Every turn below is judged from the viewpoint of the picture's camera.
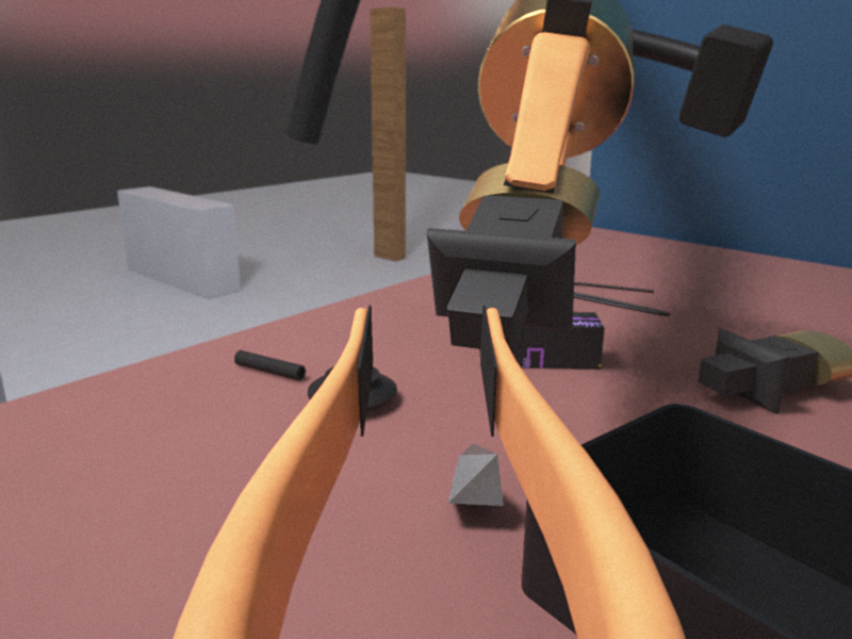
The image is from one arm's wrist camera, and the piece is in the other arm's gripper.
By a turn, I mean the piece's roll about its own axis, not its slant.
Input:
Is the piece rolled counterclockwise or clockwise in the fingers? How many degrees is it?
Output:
counterclockwise, 9°
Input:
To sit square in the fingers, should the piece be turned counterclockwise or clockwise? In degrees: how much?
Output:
clockwise, 9°
